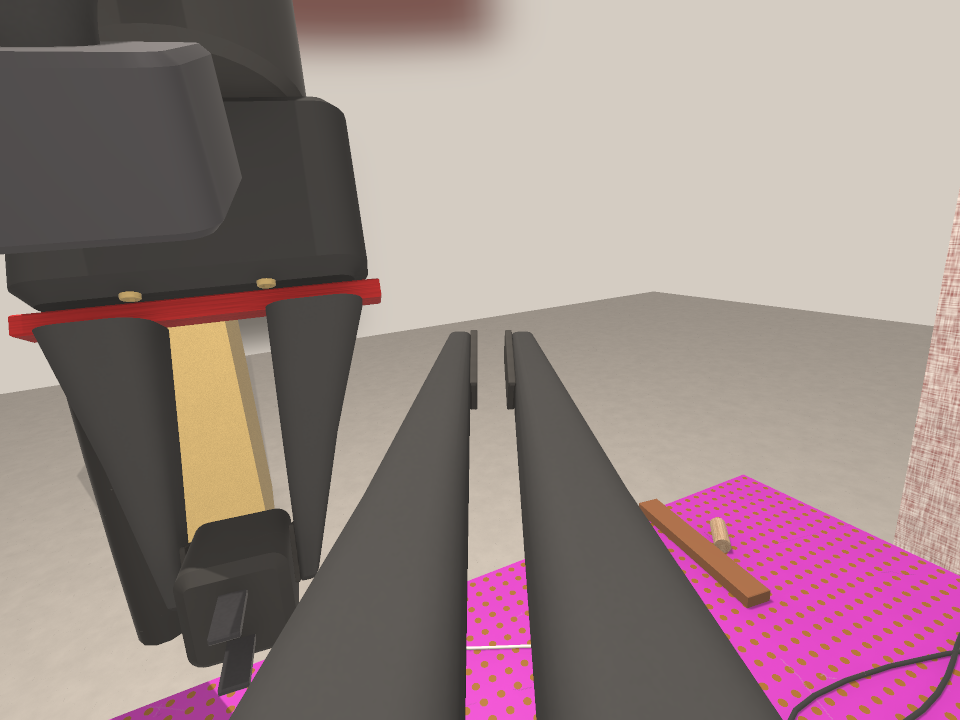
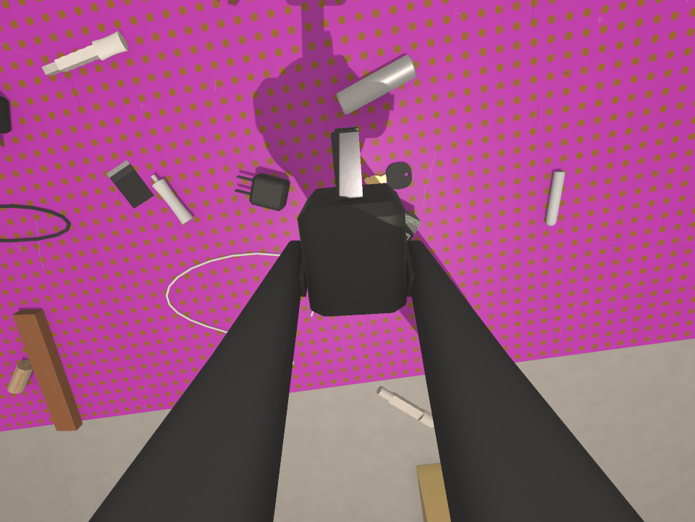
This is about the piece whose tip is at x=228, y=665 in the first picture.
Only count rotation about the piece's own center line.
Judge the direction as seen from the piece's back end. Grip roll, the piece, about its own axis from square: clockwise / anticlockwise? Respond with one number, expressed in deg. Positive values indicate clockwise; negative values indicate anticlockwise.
-2

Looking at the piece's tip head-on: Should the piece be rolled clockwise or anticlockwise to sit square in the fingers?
anticlockwise
